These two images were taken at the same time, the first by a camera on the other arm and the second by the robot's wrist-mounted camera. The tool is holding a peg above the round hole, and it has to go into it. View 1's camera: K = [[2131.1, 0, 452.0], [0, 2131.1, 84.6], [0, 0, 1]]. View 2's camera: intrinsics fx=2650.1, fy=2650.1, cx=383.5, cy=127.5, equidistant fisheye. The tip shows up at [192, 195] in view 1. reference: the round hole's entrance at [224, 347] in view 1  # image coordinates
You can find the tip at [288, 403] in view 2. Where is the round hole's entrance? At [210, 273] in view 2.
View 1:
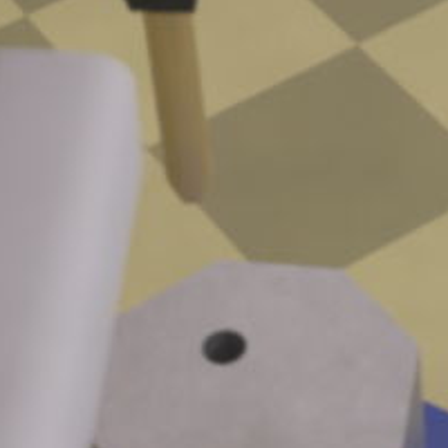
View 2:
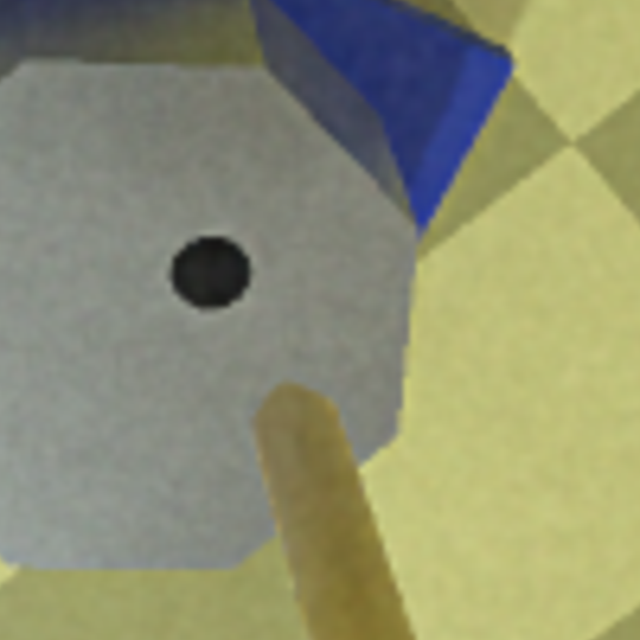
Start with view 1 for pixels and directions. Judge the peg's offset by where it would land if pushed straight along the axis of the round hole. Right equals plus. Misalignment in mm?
-1.3 mm
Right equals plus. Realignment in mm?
1.3 mm
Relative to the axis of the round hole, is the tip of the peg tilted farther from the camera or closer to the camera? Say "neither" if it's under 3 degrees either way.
neither
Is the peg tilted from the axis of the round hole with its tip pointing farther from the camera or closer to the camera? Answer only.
closer
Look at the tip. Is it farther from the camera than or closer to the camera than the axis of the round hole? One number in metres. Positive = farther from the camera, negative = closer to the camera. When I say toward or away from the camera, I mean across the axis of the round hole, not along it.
0.0040
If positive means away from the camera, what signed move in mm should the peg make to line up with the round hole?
-4.0 mm
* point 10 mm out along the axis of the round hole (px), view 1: [217, 300]
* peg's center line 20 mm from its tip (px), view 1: [176, 83]
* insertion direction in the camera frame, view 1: [0.02, 0.73, 0.68]
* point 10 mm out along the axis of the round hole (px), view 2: [220, 327]
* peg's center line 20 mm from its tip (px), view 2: [332, 545]
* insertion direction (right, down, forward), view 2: [-0.13, -0.37, 0.92]
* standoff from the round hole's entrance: 0.0275 m
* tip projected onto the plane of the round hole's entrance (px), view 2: [255, 246]
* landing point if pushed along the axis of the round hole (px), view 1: [212, 327]
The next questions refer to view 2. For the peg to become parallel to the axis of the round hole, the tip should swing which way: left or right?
right
